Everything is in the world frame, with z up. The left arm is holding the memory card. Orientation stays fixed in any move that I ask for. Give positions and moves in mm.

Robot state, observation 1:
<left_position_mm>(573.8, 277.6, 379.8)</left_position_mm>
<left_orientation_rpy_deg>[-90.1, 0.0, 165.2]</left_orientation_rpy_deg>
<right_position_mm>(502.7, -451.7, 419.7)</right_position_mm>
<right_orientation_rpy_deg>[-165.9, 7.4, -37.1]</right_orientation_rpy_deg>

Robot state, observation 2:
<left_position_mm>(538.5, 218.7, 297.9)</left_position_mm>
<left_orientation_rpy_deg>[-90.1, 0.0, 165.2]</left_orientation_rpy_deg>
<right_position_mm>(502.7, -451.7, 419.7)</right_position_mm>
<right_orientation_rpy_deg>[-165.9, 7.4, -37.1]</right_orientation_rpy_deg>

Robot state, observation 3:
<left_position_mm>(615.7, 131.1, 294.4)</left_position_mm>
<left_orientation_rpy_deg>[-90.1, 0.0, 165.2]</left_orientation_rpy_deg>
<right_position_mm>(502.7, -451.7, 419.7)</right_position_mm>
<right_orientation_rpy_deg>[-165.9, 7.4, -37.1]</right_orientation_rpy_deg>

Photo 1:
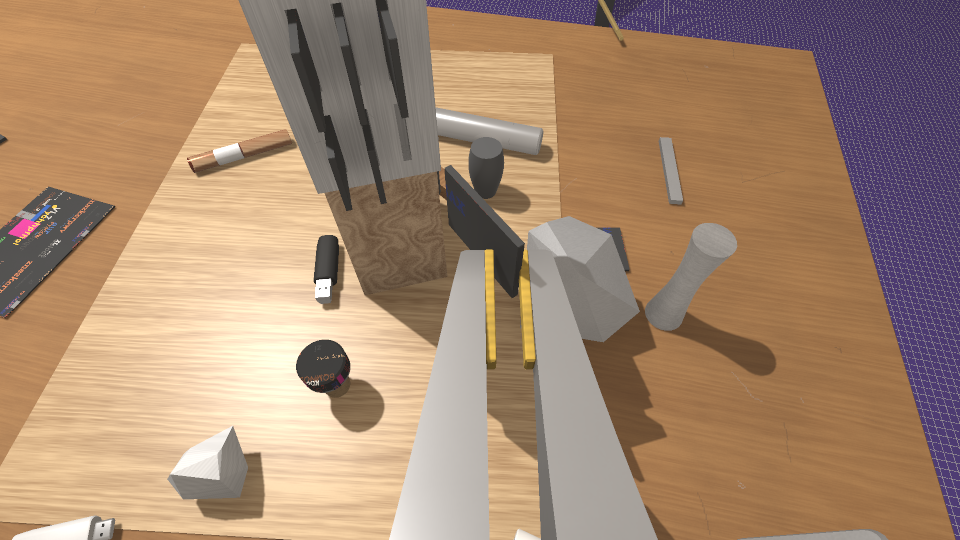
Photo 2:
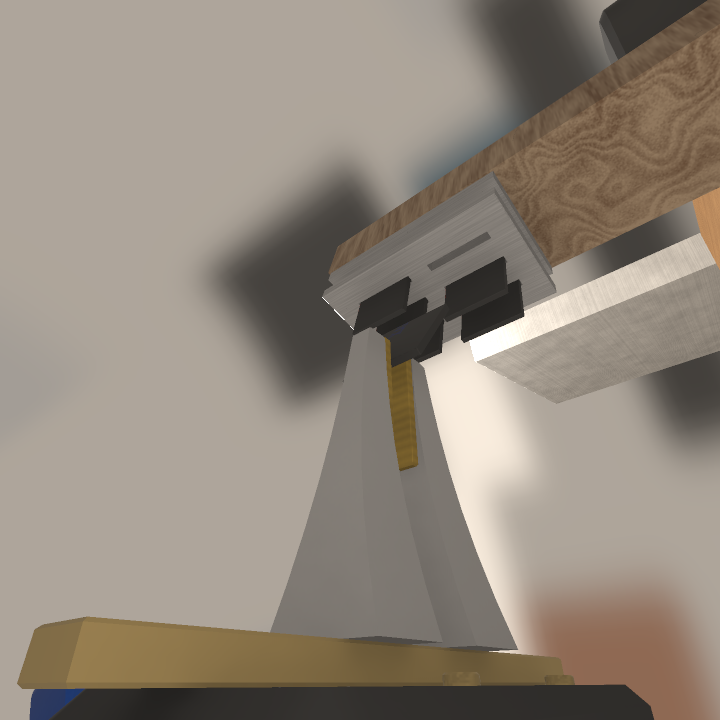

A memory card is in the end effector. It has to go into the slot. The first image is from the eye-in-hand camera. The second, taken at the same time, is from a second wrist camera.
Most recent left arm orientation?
[-90.1, 0.0, 165.2]
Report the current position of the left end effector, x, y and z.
(615.7, 131.1, 294.4)
